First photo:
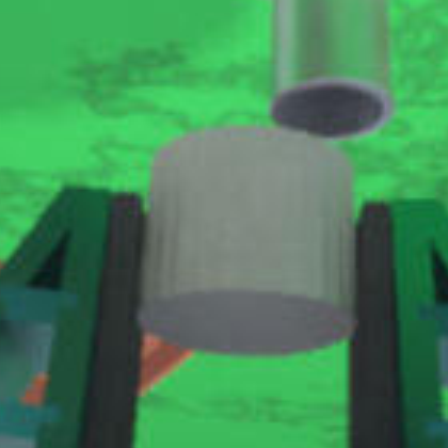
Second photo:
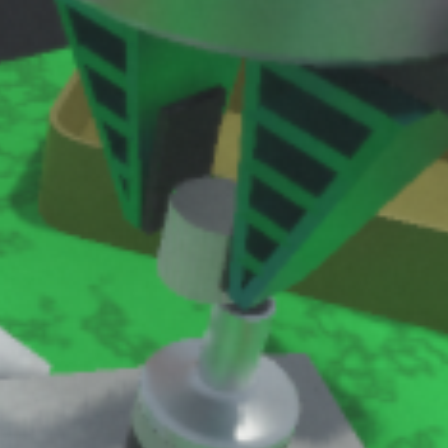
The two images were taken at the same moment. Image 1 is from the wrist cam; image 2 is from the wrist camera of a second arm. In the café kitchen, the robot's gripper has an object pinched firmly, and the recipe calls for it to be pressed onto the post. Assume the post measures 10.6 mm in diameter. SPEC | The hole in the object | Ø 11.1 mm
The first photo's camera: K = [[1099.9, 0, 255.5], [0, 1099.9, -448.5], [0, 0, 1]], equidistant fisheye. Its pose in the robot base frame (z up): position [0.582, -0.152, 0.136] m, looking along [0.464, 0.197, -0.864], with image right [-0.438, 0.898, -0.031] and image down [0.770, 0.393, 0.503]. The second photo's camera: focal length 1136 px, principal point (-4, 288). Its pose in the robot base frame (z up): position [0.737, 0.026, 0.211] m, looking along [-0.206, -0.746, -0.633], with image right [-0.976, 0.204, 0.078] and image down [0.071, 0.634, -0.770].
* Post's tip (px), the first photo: (331, 112)
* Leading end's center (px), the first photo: (252, 172)
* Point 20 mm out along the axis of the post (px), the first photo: (334, 332)
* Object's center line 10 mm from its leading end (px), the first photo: (248, 276)
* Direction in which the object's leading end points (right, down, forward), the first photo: [0.03, -0.50, 0.86]
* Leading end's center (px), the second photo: (205, 273)
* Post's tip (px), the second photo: (246, 299)
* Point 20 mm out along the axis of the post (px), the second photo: (272, 206)
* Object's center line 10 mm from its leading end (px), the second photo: (216, 227)
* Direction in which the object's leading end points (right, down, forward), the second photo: [-0.08, 0.77, 0.63]
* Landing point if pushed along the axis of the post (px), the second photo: (201, 288)
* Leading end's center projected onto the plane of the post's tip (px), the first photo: (253, 137)

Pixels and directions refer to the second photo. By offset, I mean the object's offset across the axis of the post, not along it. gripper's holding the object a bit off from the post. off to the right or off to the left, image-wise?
to the left

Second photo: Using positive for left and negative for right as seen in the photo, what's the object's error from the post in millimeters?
+8 mm
